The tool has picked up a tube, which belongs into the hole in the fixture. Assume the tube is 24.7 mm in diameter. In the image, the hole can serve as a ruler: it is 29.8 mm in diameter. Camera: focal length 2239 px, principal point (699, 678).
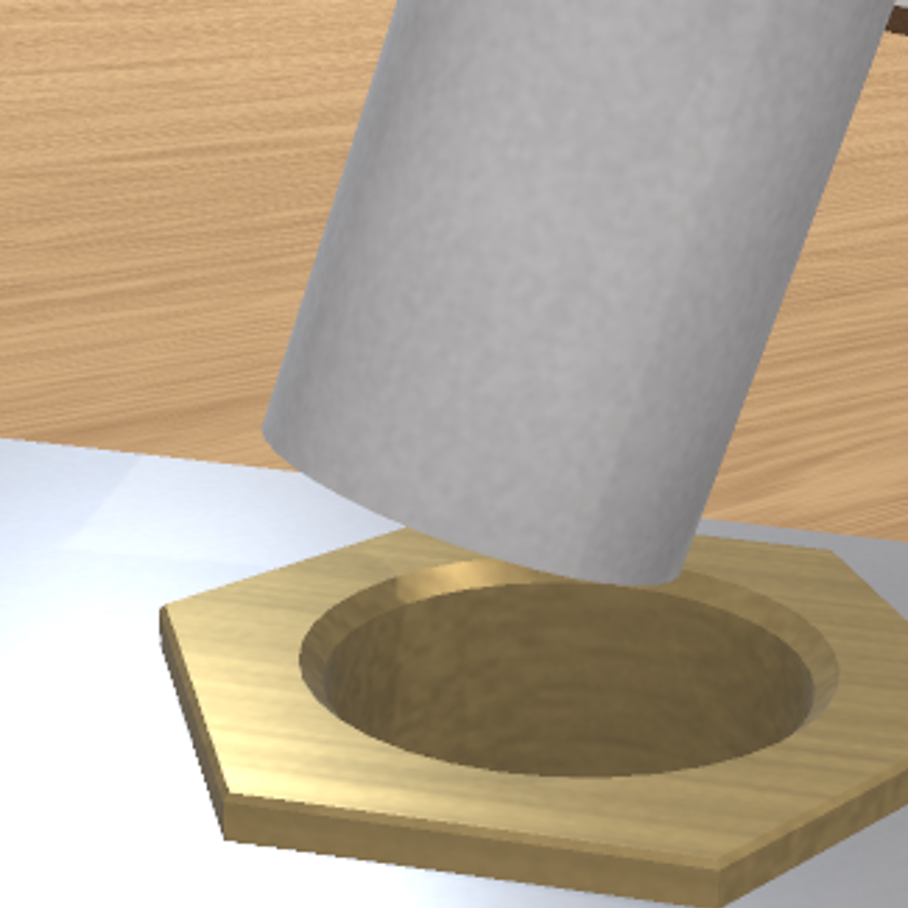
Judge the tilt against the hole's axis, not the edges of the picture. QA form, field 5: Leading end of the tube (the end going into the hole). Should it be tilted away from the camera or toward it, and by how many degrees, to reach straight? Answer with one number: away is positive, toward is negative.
7°
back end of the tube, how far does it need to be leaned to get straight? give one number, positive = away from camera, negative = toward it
-7°
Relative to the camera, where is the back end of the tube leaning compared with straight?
Away from the camera
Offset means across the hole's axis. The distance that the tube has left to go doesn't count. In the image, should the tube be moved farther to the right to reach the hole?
Yes
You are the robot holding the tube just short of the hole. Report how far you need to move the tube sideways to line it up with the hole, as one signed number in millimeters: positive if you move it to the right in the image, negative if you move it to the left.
+5.8 mm
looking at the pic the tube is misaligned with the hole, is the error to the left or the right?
to the left
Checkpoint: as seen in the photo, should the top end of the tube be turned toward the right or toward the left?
left
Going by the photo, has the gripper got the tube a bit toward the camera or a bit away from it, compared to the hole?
A bit toward the camera, 4.7 mm.
